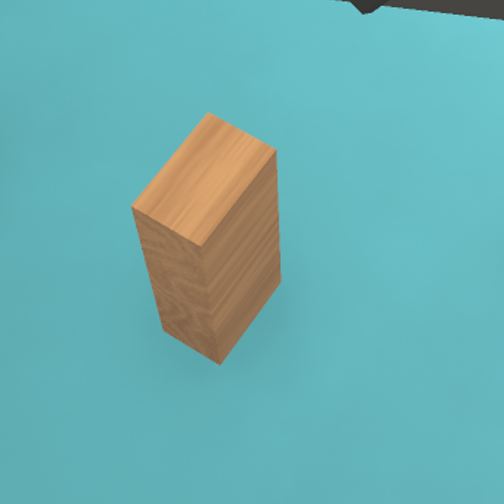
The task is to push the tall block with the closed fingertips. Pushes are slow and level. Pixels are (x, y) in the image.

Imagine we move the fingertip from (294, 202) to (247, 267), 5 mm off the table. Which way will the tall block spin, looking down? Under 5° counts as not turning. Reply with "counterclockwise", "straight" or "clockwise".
straight
